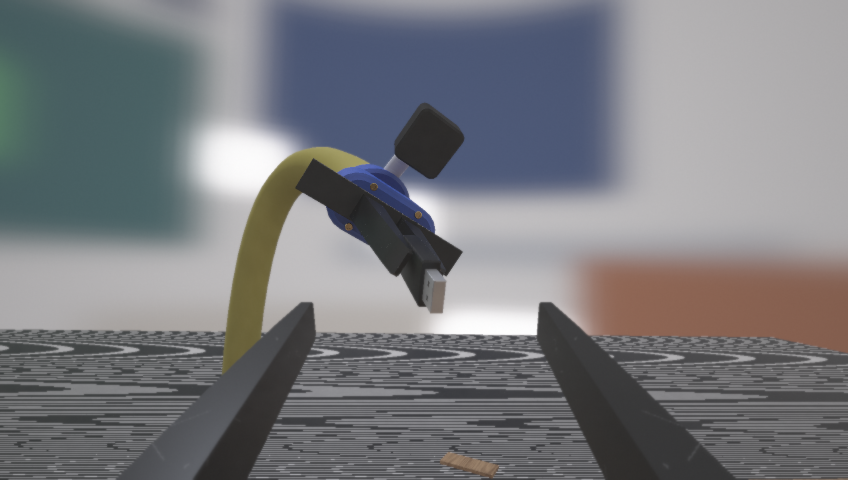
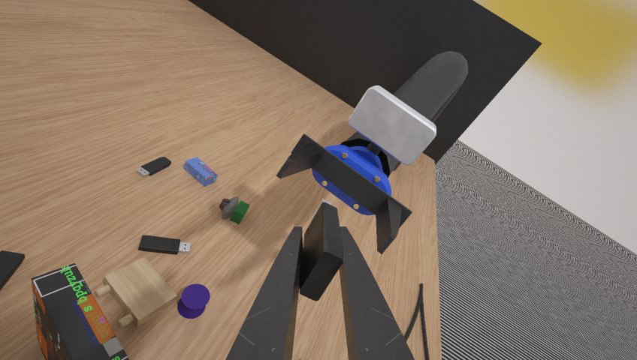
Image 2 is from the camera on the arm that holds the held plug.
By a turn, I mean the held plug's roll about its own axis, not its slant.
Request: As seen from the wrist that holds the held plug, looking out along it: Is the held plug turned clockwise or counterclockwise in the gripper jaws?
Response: clockwise

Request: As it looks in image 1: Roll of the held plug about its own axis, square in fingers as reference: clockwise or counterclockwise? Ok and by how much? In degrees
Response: counterclockwise, 28 degrees

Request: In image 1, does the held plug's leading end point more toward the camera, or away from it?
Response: toward

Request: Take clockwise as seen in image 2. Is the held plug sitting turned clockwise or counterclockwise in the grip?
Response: clockwise

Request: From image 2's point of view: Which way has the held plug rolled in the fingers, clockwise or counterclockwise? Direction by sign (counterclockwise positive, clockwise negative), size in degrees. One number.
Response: -28
